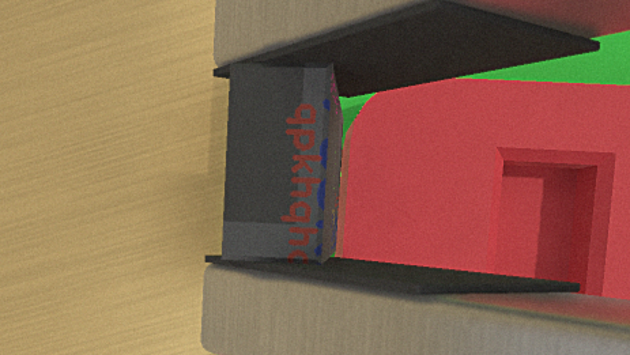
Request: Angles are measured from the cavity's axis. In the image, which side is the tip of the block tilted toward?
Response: Right
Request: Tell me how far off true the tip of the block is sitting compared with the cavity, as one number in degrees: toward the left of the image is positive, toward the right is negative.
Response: -6°
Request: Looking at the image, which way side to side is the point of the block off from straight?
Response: Right
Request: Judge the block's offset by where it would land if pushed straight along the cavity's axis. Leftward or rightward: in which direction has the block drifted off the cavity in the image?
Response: Leftward
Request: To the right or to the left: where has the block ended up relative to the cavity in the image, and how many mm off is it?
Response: To the left, 41 mm
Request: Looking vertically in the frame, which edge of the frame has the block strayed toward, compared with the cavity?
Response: The top edge
